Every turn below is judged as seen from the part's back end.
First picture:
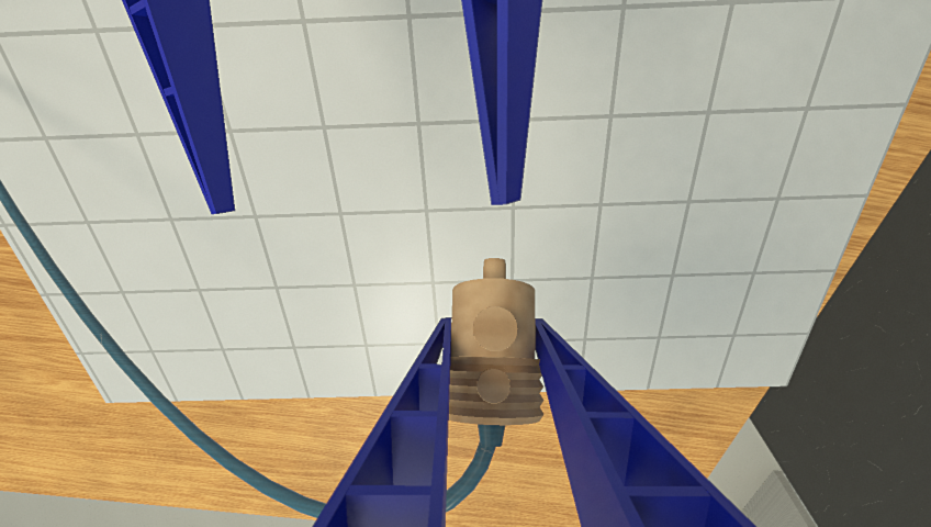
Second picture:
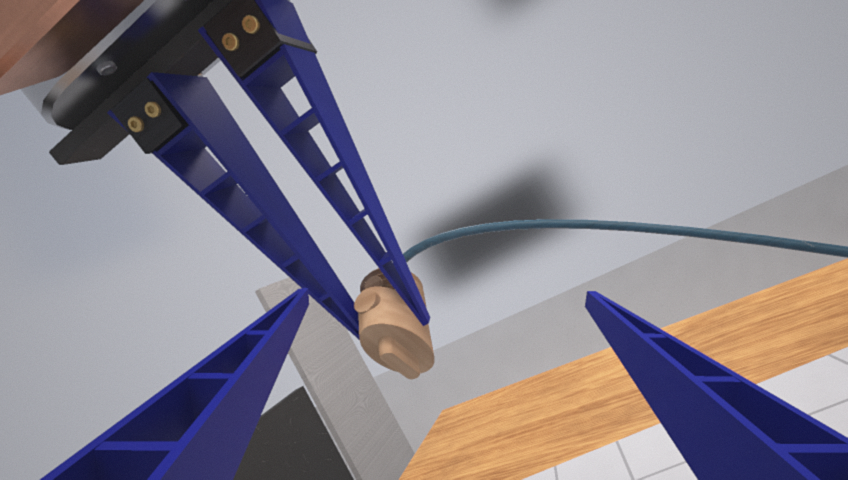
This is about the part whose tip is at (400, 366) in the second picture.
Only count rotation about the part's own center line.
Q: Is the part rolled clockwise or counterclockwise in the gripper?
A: counterclockwise

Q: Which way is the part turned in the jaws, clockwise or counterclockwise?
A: counterclockwise
